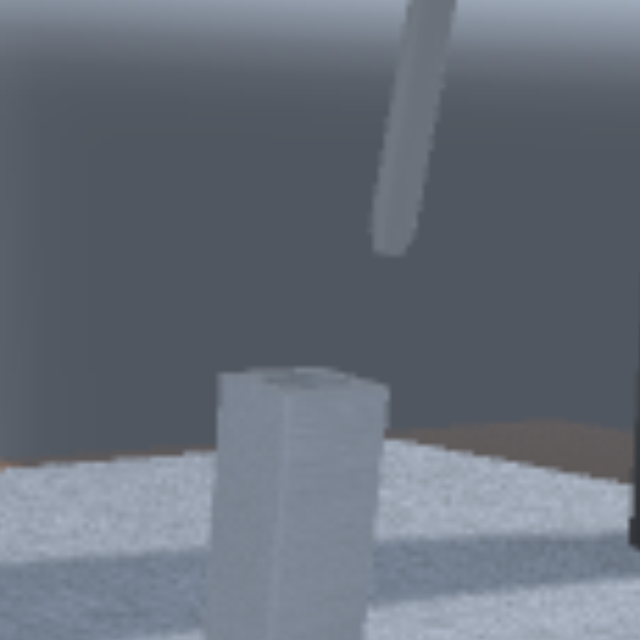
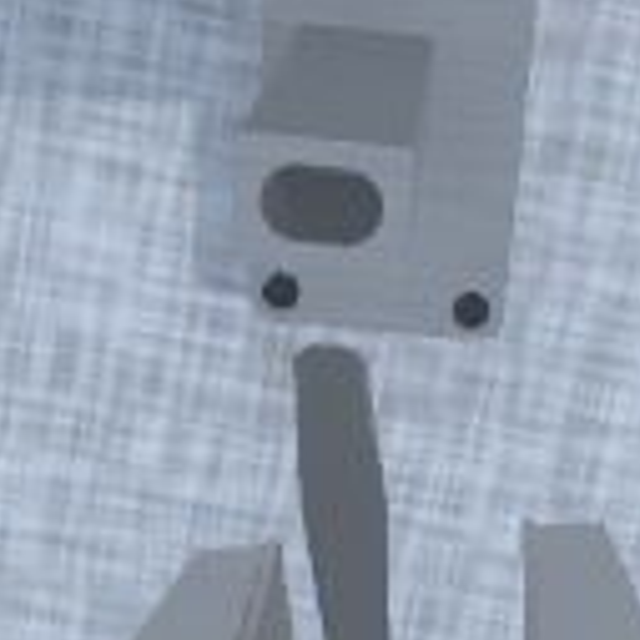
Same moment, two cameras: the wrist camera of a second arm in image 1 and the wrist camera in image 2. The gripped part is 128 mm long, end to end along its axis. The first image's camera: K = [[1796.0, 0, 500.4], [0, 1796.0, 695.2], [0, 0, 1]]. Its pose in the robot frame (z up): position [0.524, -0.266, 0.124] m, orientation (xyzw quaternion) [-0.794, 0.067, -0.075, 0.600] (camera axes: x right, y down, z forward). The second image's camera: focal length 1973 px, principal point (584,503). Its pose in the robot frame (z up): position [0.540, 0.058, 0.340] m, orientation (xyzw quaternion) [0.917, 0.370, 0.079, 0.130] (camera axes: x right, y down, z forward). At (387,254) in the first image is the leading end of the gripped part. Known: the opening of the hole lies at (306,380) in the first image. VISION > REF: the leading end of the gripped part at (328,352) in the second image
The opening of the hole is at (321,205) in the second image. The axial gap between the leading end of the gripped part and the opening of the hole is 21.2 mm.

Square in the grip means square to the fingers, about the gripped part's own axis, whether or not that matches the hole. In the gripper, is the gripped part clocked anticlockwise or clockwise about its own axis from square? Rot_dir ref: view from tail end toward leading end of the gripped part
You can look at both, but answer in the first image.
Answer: clockwise
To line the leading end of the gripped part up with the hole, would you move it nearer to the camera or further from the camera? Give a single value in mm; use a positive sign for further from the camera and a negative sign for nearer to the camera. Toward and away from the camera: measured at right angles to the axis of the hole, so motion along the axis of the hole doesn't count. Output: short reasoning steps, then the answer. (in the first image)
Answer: The first image: leading end at (387,254), hole at (306,380)
The second image: leading end at (328,352), hole at (321,205)
Let g be the gap along the axis, d the offset away from the first image's camera, and s the offset to the right in the first image
s ≈ 10.6 mm
In the first image it looks 19.8 mm out along the axis: 0.98 g + 0.18 d = 19.8
In the second image it looks 15.8 mm out along the axis: 0.27 g - 0.82 d + 0.5 s = 15.8
Solving: g = 21.3 mm, d = -5.8 mm
So: 5.8
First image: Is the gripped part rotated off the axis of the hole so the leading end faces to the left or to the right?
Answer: left
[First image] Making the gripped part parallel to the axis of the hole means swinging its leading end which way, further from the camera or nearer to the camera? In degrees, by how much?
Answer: 5 deg further
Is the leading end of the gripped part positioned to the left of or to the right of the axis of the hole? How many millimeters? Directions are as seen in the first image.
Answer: 10.6 mm right
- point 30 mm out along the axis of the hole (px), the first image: (323,182)
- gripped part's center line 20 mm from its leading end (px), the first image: (412,117)
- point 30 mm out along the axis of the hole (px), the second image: (298,275)
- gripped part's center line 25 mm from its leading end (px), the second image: (336,431)
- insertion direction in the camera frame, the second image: [-0.04, -0.40, 0.92]
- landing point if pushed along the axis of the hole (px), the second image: (342,297)
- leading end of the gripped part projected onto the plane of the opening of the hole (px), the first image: (374,395)
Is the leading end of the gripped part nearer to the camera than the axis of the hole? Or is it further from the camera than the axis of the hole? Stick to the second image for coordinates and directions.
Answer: further
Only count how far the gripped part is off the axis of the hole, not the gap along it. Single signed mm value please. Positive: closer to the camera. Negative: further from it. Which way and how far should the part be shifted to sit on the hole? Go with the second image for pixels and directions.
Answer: 10.7
